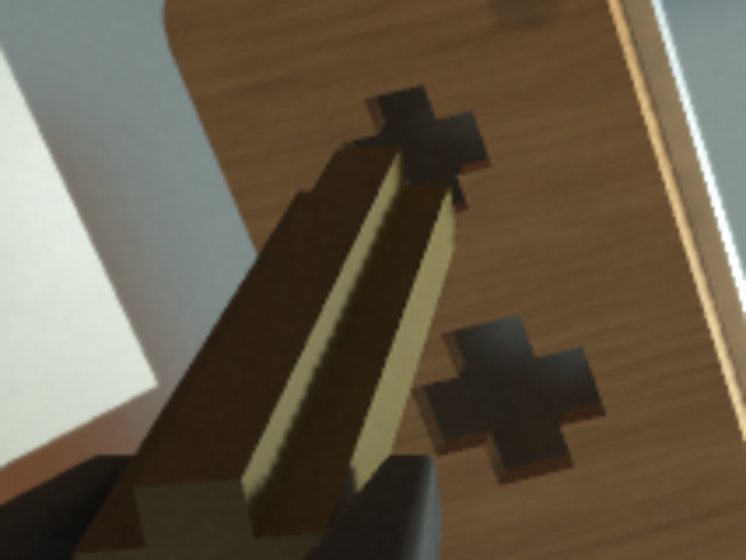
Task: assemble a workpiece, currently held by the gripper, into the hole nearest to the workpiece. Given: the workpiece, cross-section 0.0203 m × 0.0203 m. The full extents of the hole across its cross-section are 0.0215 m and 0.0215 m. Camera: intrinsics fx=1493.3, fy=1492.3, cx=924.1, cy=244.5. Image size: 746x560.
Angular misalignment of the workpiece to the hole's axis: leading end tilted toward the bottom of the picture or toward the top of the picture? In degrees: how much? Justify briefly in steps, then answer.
Leading end at (378, 215)
50 mm back along its center line: (304, 376)
If it were straight, that would be at (261, 366)
The difference has a component of 12.3 px toward the bottom of the picture
At about 8.35 px/mm, that's 12.3 / 8.35 = 1.5 mm
Its back end leans asin(1.5 / 50) = 2° that way, so its leading end points toward the top of the picture
Answer: 2° up

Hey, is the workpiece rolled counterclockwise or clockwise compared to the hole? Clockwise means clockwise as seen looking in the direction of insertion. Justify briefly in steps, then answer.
Across its leading end, its midline runs from (302, 219) to (453, 211)
Matched to the hole, that would run from (307, 234) to (449, 196)
So it's rolled about 13° clockwise
Answer: Clockwise

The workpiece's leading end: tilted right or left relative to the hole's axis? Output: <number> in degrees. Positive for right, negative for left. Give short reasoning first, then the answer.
Leading end at (378, 215)
50 mm back along its center line: (304, 376)
If it were straight, that would be at (261, 366)
The difference has a component of 40.5 px right
At about 9.37 px/mm, that's 40.5 / 9.37 = 4.3 mm
Its back end leans asin(4.3 / 50) = 5° that way, so its leading end points left
Answer: -5
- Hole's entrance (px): (417, 155)
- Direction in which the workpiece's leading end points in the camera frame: [-0.17, -0.37, 0.91]
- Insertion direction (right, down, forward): [-0.08, -0.35, 0.93]
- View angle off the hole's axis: 22°
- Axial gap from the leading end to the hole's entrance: 30.1 mm
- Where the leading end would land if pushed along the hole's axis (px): (426, 153)
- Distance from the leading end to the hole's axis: 1.6 mm
